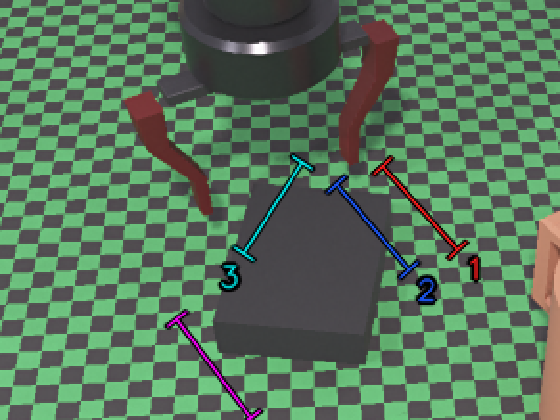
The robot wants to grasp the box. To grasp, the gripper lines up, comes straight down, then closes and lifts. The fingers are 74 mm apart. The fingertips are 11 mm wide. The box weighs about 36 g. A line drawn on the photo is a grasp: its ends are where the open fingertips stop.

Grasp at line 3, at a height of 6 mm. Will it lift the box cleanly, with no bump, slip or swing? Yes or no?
No
